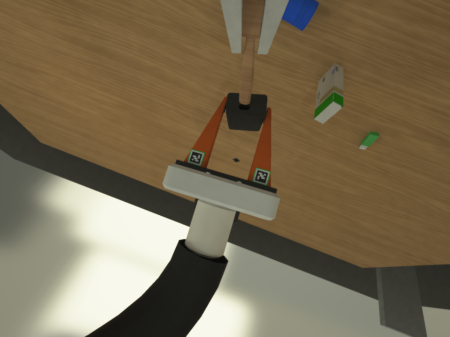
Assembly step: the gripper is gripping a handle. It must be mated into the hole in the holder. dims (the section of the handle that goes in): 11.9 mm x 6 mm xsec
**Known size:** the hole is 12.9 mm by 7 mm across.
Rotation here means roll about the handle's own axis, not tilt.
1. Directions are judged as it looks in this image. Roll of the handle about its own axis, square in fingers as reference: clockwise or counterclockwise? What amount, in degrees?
6.4° clockwise
